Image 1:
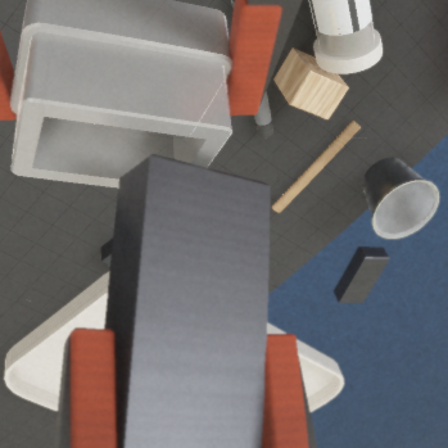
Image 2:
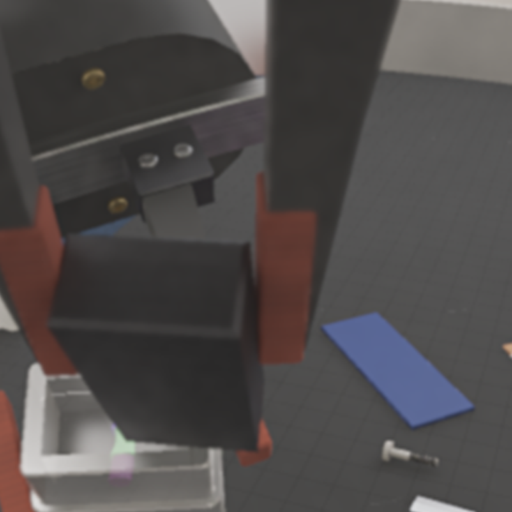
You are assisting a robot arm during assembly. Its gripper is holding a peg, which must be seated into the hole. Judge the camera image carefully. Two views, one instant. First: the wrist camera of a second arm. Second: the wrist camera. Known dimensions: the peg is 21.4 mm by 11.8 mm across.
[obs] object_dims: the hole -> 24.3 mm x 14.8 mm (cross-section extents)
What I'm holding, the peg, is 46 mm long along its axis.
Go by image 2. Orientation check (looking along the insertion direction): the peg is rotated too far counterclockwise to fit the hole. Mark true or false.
False

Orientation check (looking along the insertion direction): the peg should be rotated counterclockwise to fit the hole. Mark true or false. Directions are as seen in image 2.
True

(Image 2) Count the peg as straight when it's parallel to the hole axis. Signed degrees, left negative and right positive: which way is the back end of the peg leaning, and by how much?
-5°

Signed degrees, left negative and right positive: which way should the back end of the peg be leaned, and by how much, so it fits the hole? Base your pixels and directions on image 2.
+5°

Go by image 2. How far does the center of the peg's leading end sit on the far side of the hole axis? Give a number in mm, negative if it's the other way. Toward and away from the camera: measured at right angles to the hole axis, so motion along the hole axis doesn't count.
-4.2

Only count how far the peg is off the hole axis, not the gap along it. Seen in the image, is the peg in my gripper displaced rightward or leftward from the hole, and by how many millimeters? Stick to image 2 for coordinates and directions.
Rightward, 12.9 mm

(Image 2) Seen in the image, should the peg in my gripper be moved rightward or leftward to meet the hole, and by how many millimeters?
Leftward, 12.9 mm

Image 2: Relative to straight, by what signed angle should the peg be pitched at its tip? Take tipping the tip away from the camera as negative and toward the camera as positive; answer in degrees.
+10°

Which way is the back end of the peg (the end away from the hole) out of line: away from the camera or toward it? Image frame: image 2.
Toward it

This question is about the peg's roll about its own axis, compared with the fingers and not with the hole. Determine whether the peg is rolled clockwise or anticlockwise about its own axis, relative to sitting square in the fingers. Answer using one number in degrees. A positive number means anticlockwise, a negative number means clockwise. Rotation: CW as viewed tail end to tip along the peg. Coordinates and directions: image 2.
-9

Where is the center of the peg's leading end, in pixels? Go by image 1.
(194, 178)

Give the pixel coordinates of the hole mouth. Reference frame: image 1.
(115, 154)

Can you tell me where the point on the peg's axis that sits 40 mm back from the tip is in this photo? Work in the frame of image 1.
(178, 432)

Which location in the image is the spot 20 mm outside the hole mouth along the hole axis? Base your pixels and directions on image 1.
(115, 277)

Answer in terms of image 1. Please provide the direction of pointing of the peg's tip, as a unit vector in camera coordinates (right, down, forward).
[0.07, -0.90, 0.43]

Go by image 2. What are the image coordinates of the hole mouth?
(114, 412)

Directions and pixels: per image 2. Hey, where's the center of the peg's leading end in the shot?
(195, 413)

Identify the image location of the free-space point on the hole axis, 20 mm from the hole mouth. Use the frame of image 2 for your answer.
(94, 345)

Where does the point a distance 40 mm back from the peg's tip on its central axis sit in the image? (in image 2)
(156, 304)

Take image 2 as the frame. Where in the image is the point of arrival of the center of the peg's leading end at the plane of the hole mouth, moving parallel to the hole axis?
(196, 417)

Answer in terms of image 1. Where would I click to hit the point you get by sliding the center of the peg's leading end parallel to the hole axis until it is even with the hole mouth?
(194, 170)

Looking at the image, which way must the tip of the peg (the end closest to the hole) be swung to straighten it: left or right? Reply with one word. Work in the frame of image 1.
left

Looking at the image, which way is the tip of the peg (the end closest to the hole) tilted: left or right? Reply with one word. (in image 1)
right
